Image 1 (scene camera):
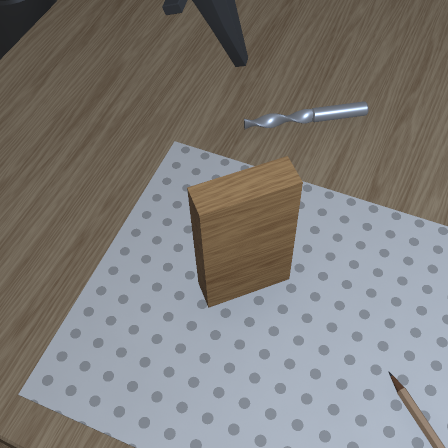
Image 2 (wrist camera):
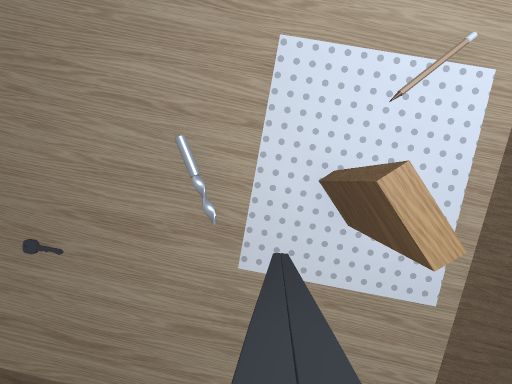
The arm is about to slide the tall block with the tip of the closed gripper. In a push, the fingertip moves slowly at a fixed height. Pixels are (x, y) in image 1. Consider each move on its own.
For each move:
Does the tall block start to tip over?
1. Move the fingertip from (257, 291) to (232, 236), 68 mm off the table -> Yes.
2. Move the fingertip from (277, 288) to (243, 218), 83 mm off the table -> Yes.
